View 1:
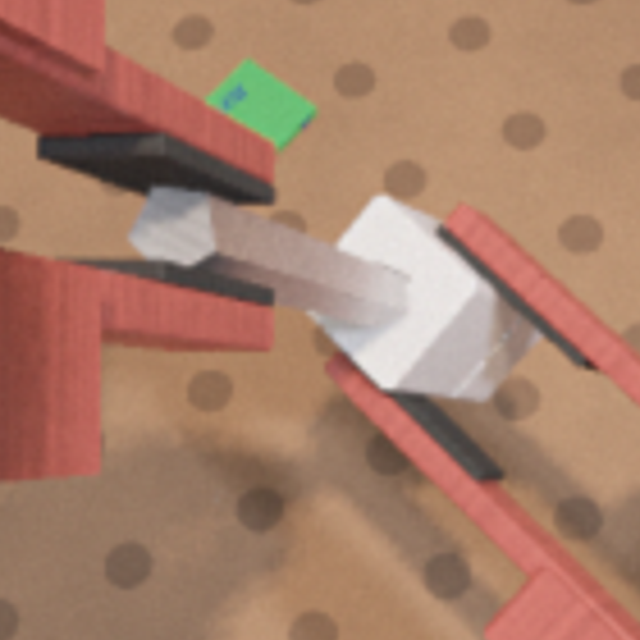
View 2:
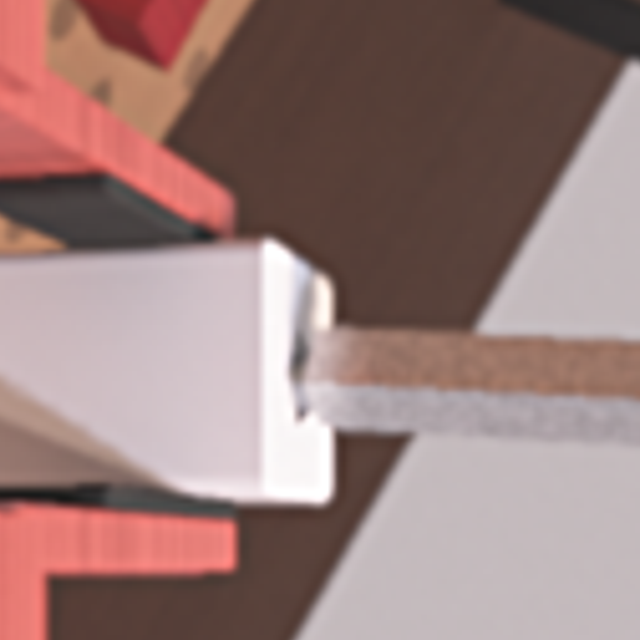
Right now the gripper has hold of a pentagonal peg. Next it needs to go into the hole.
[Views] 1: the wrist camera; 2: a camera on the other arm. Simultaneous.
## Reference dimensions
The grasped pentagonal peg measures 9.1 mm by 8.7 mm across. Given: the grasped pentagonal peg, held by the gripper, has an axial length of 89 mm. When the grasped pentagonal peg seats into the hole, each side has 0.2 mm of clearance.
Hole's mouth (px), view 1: (382, 292)
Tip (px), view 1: (383, 297)
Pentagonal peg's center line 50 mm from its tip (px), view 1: (289, 267)
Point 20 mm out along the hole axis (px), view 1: (328, 276)
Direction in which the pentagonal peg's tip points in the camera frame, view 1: [0.23, -0.01, 0.97]
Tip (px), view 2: (324, 375)
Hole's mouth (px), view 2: (300, 378)
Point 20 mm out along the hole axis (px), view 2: (514, 372)
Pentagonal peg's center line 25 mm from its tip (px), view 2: (590, 388)
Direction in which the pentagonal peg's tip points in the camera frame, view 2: [-0.93, -0.09, 0.37]
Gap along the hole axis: 2.8 mm
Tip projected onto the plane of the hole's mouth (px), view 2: (295, 376)
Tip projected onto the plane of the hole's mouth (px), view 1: (390, 299)
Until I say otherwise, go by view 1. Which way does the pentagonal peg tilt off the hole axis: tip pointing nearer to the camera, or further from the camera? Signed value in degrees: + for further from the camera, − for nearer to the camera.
10
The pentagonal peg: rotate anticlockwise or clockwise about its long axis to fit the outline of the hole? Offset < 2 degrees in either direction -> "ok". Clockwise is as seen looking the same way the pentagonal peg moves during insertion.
Clockwise
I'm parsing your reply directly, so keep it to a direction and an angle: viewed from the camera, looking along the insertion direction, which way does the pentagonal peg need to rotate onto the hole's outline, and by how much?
clockwise 15°
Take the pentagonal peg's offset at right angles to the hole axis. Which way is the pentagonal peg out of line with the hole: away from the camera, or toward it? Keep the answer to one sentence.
It is out of line toward the camera.
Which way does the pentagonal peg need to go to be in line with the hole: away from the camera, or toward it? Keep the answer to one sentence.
It needs to go away from the camera.
